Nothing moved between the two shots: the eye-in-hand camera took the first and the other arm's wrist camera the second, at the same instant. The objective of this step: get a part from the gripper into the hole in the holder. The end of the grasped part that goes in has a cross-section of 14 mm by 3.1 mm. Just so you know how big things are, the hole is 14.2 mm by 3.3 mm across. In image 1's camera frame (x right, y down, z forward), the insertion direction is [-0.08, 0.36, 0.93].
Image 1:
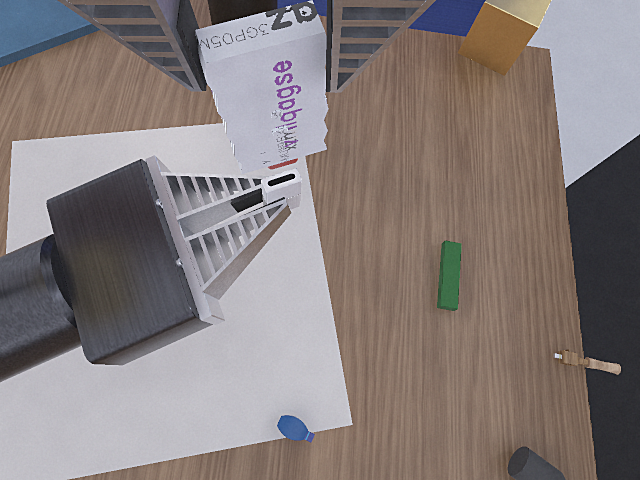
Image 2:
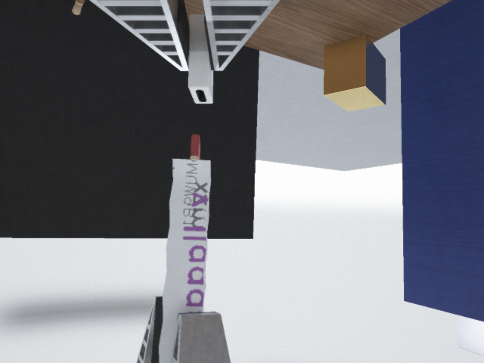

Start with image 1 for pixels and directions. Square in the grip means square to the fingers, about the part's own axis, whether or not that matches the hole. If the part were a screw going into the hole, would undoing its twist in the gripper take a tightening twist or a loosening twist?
It would take a tightening twist of 19 degrees.
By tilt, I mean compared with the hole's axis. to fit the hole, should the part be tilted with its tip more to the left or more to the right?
left
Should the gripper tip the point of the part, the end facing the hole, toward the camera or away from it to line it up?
Toward the camera
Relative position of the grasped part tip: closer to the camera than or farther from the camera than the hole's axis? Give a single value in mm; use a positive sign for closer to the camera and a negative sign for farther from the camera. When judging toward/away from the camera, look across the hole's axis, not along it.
+2
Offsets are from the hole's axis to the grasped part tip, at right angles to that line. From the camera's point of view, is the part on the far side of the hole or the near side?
The near side
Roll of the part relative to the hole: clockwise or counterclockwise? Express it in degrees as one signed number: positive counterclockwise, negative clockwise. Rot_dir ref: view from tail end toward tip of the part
-5
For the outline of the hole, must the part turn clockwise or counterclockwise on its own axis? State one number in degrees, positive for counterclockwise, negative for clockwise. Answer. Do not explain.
+5
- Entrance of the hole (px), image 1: (281, 179)
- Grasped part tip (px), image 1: (282, 163)
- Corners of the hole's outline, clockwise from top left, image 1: (266, 181), (293, 172), (296, 178), (269, 187)
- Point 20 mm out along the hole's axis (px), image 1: (281, 158)
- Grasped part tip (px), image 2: (196, 139)
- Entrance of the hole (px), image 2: (201, 96)
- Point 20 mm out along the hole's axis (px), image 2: (200, 144)
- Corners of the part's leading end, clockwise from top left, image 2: (191, 134), (199, 134), (200, 145), (193, 144)
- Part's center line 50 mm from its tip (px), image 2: (188, 268)
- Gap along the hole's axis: 18 mm
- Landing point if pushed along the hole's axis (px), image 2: (196, 96)
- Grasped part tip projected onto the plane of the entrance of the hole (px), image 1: (282, 182)
